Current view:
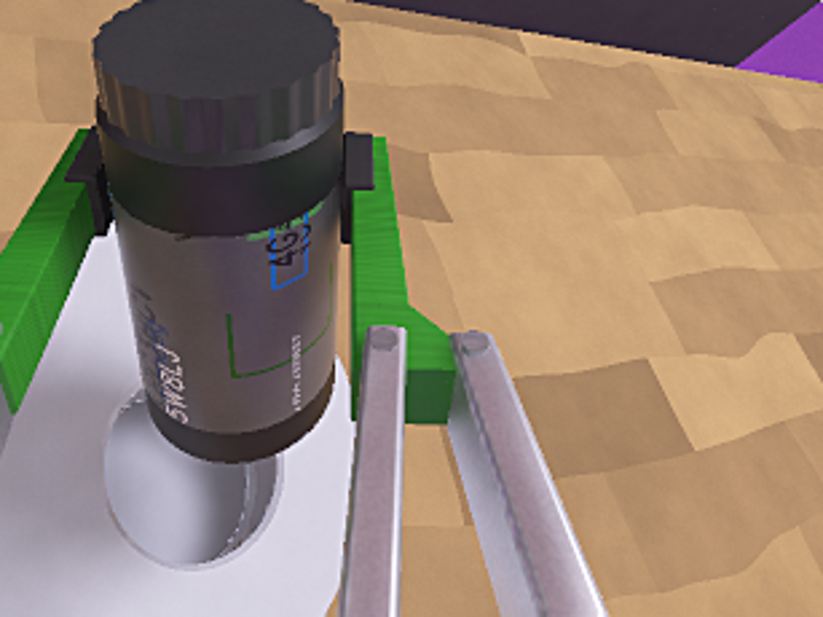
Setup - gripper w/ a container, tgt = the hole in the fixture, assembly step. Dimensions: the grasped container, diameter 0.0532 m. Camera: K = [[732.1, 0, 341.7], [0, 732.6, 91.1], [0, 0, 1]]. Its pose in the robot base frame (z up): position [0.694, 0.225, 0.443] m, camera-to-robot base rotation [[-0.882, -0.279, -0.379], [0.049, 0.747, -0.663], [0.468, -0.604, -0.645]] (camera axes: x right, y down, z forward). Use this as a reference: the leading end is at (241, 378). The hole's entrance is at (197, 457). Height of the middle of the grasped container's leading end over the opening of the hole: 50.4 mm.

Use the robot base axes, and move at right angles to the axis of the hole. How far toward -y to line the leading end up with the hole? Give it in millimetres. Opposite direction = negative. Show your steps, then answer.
Move to the right ≈ 5.6 mm, along [-1.00, 0.06, 0.00]
Move toward the bottom of the picture ≈ 7.0 mm, along [0.06, 1.00, 0.00]
y: 5.6 × 0.06 + 7.0 × 1.0 = 7.3 mm
=> -7.3
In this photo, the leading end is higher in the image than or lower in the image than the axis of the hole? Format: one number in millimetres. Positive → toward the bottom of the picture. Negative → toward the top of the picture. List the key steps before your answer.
Leading end at (241, 378), hole at (197, 457)
Gap along the axis ≈ 50.4 mm
Pushed straight in, it lands at (184, 432)
Its miss has a component of 22.9 px toward the top of the picture
Scale that way ≈ 3.26 px/mm
Offset = 22.9 / 3.26 = 7.0 mm
=> -7.0
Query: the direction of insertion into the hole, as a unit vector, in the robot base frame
[0.00, 0.00, -1.00]
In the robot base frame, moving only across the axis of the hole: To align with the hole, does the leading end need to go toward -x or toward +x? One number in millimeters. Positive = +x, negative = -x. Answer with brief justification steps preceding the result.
Move to the right ≈ 5.6 mm, along [-1.00, 0.06, 0.00]
Move toward the bottom of the picture ≈ 7.0 mm, along [0.06, 1.00, 0.00]
x: 5.6 × -1.0 + 7.0 × 0.06 = -5.2 mm
=> -5.2
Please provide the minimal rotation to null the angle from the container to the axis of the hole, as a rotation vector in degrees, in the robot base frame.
[-17, -25, 0]
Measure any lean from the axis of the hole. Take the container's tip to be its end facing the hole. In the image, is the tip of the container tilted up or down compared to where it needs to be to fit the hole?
down
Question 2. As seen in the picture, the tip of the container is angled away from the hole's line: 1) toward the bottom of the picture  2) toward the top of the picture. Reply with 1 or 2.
1
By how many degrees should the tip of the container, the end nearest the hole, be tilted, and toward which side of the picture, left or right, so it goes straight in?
25° to the left
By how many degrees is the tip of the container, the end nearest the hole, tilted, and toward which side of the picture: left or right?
25° to the right
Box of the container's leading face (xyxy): [153, 311, 327, 460]
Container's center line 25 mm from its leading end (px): (237, 318)
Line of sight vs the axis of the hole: 24°
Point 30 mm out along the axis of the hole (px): (231, 429)
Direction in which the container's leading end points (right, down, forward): [-0.03, 0.85, 0.52]
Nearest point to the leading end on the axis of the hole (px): (258, 407)
